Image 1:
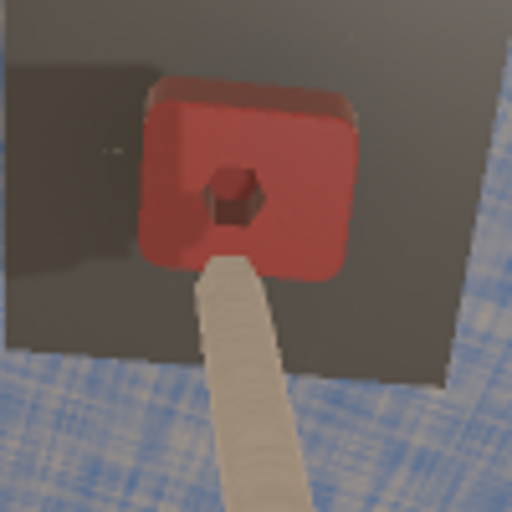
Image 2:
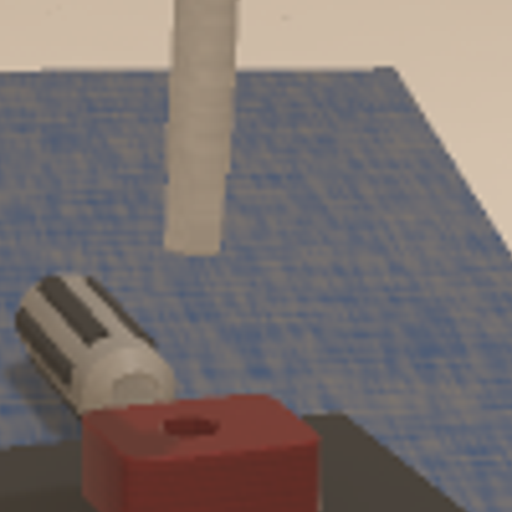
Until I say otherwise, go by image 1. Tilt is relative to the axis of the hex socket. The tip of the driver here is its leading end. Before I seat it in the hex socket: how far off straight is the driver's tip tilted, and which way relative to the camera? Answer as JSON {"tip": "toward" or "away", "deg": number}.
{"tip": "away", "deg": 2}
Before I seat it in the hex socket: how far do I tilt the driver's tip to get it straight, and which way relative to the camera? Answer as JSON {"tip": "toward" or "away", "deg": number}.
{"tip": "toward", "deg": 2}
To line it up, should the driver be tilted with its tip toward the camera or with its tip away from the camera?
Tilt it 2° with its tip toward the camera.
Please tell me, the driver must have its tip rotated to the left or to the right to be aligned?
To the right.
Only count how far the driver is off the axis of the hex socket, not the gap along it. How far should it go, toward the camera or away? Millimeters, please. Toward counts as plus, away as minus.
+1.6 mm
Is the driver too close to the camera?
No.
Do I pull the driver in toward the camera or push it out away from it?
Pull it in toward the camera, 1.6 mm.
